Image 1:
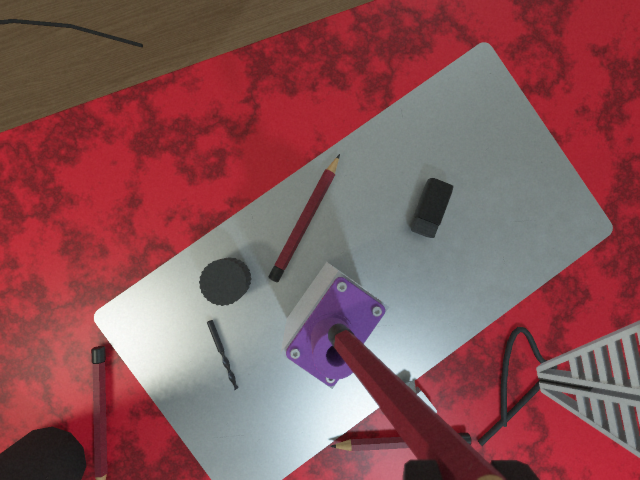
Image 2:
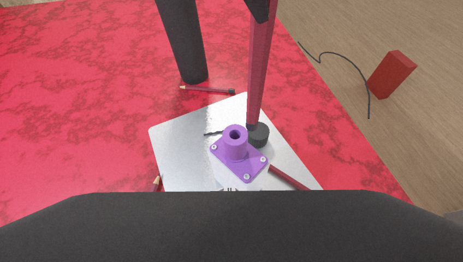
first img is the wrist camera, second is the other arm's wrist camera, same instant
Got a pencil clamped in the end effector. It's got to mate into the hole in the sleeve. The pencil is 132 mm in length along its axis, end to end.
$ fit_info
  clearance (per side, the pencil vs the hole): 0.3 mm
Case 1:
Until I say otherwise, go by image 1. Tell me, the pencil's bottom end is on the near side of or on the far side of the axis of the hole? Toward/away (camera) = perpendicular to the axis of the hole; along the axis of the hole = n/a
near side

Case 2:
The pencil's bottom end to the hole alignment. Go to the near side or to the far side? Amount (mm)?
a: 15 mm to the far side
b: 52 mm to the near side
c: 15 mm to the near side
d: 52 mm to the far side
a

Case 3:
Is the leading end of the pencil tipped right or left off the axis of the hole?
left
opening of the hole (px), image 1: (336, 355)
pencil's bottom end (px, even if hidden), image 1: (338, 334)
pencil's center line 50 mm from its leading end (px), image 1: (371, 371)
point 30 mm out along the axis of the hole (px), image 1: (343, 377)
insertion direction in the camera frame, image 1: [-0.05, 0.00, 1.00]
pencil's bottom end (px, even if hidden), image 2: (251, 126)
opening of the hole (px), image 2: (235, 134)
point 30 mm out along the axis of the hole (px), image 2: (234, 115)
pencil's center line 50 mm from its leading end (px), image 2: (255, 92)
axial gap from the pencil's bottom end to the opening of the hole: 15 mm
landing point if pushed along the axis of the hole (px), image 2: (250, 135)
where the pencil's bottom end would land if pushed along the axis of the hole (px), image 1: (335, 326)

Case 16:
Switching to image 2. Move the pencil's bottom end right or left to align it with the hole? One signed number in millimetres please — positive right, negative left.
-16

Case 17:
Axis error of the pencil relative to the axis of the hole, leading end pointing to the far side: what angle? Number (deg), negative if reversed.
7
